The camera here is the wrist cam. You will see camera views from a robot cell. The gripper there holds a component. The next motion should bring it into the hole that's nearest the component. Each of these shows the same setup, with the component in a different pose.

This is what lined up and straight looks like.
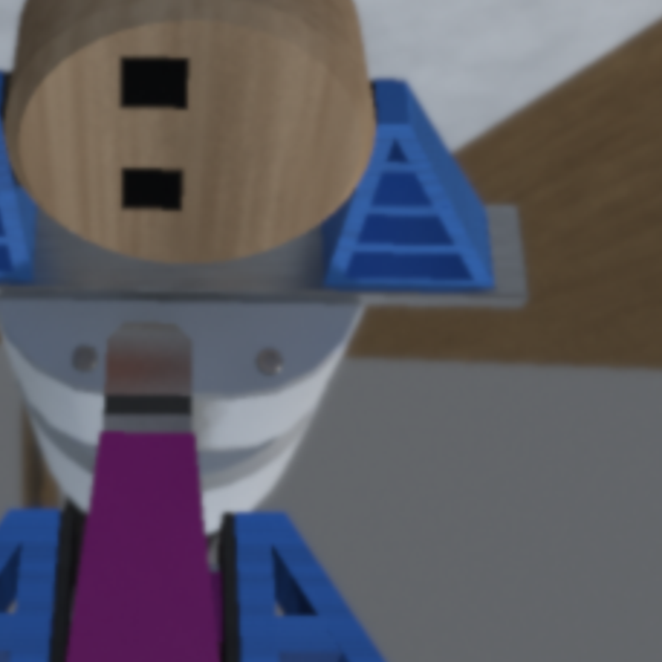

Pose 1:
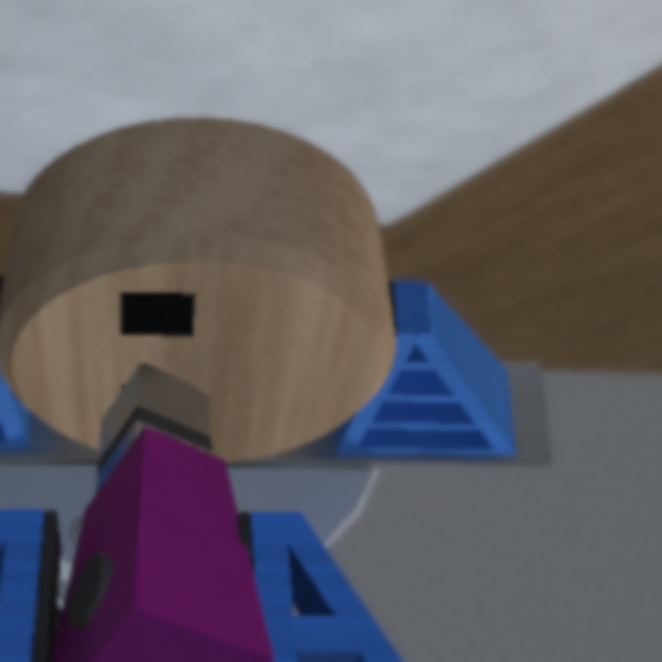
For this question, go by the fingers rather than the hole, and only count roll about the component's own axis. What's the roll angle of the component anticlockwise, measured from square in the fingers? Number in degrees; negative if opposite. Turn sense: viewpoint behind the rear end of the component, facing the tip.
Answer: -28
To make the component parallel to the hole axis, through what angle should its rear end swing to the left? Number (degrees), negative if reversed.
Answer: 0
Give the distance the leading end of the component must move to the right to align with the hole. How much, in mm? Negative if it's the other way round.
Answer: +0.1
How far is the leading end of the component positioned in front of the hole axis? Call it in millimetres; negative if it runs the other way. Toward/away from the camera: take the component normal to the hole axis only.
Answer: +2.2
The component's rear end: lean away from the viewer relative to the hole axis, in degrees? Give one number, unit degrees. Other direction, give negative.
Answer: -19

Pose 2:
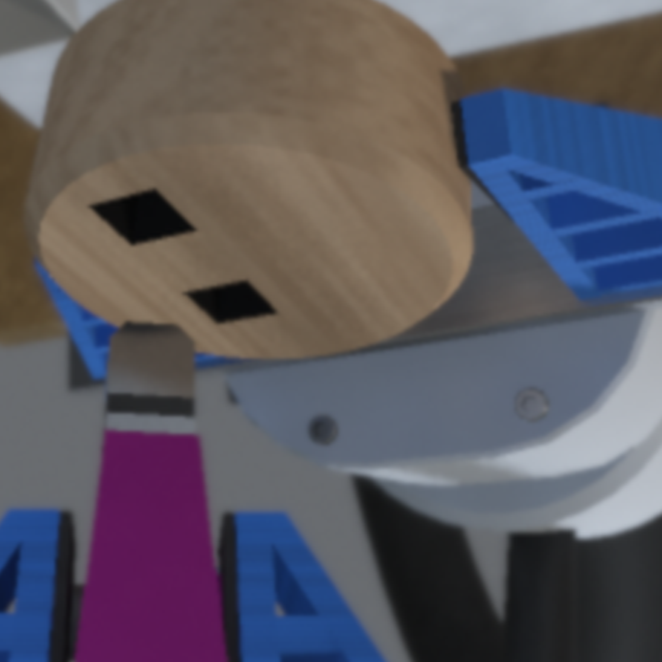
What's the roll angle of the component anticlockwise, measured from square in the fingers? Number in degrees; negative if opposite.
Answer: -5
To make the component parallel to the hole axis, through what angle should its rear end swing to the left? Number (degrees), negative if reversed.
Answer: +5
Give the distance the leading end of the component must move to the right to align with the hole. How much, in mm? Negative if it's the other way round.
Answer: -2.4
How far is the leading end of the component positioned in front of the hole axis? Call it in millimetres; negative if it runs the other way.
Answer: -3.9
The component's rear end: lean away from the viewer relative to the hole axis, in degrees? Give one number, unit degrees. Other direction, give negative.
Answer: -9
